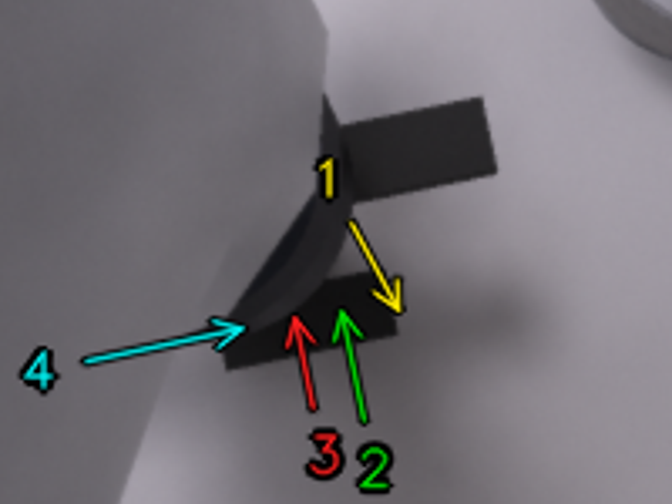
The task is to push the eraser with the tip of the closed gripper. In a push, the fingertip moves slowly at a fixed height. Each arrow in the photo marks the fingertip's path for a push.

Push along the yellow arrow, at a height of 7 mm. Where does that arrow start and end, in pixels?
From (351, 222) to (398, 309)

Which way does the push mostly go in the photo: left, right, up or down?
down

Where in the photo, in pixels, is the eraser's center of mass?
(307, 319)

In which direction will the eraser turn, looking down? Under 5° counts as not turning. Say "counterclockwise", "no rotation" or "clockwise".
clockwise
